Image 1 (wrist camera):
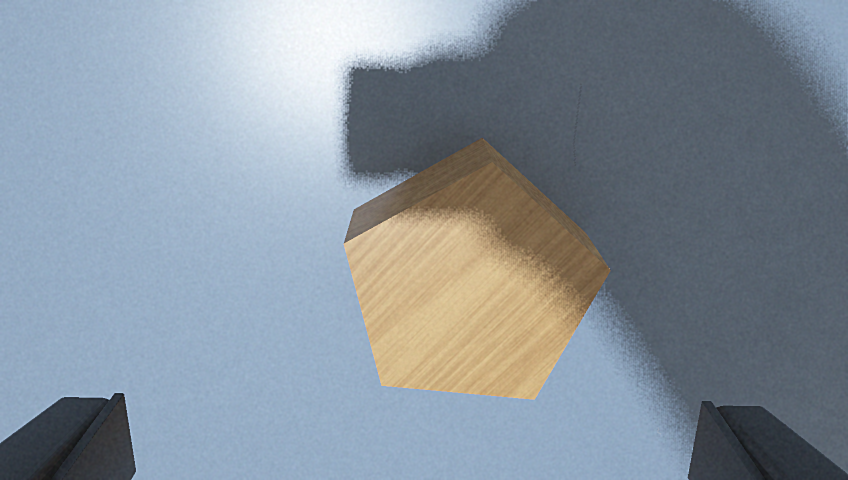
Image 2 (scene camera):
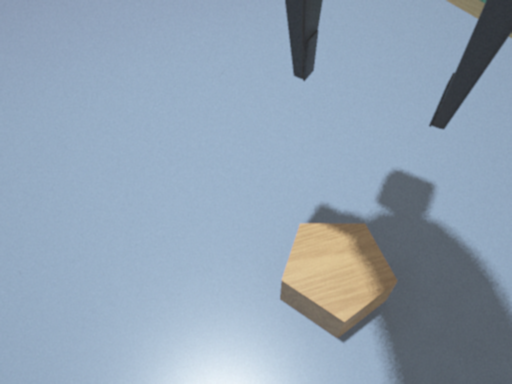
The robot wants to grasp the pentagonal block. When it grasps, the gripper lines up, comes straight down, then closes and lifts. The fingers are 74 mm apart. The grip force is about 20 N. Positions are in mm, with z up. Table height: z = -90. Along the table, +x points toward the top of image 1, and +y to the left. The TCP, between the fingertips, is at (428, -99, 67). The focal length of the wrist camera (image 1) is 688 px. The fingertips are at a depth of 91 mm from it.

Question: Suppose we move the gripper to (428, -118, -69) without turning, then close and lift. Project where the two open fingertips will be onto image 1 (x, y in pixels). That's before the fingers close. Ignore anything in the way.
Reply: (362, 169) and (595, 173)

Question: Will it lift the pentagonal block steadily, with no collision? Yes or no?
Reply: No

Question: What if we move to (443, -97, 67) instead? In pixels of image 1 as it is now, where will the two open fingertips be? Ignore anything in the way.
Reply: (103, 332) and (699, 340)

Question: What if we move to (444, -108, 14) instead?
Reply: (273, 199) and (649, 205)

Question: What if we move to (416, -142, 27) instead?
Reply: (448, 355) and (832, 360)
